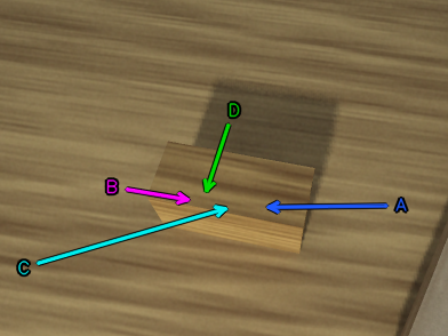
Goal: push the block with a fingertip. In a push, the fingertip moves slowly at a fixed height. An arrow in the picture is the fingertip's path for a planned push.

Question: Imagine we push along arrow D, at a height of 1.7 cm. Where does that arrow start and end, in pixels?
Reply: From [228, 125] to [206, 190]

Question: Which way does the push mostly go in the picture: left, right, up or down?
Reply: down

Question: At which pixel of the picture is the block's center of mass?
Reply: [235, 198]

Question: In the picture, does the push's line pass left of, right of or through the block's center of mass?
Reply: Left of it

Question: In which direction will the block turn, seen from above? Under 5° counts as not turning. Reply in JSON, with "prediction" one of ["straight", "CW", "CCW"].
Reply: {"prediction": "CCW"}
